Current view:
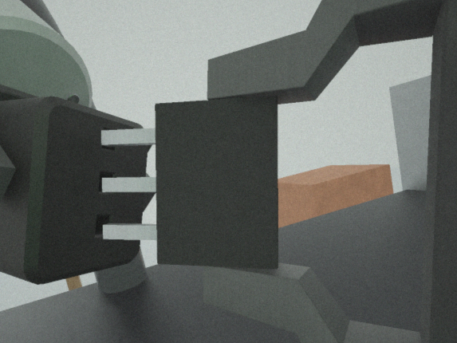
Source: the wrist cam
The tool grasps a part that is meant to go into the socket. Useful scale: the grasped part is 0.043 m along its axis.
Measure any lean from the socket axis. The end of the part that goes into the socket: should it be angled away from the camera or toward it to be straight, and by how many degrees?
Away from the camera, 17°

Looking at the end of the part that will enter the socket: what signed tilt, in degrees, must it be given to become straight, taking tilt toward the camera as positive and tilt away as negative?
-17°

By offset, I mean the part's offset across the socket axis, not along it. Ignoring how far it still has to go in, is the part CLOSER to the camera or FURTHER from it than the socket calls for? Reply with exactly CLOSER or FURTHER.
CLOSER

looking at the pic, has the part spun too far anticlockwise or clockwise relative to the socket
anticlockwise

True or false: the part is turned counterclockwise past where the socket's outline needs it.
True

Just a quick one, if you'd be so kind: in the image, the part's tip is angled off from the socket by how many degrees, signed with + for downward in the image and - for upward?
+6°

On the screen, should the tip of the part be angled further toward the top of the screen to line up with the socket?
Yes

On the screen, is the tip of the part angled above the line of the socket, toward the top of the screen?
No
